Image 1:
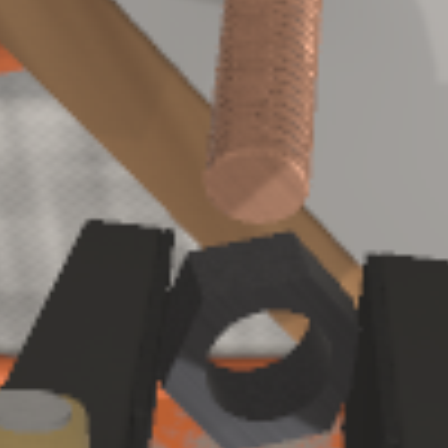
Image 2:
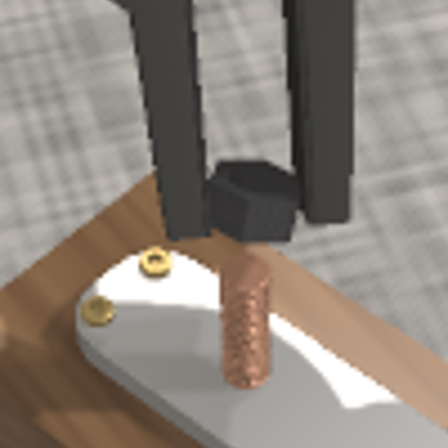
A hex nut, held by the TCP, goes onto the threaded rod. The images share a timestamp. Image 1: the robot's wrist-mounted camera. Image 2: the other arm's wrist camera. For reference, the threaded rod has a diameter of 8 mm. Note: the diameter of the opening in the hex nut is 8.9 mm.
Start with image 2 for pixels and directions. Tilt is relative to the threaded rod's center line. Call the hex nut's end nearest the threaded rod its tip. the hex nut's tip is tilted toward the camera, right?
yes

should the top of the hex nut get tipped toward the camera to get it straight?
yes

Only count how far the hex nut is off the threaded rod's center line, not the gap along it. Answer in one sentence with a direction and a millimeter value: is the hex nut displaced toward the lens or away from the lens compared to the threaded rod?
It is displaced 1.2 mm toward the lens.

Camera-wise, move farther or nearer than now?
Farther

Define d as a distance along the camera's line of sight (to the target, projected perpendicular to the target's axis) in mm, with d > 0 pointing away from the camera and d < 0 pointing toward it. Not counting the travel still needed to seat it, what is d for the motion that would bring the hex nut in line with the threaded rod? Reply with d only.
1.2

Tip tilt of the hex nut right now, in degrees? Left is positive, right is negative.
+10.5°

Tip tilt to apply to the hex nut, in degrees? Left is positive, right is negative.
-10.5°

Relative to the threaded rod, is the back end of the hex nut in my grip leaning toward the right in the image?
Yes
